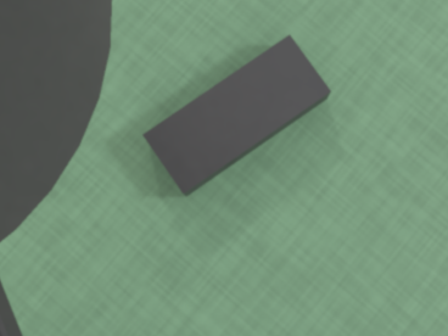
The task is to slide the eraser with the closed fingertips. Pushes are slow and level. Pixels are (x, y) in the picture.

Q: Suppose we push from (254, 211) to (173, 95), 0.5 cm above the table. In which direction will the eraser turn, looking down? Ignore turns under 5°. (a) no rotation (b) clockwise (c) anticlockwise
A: b
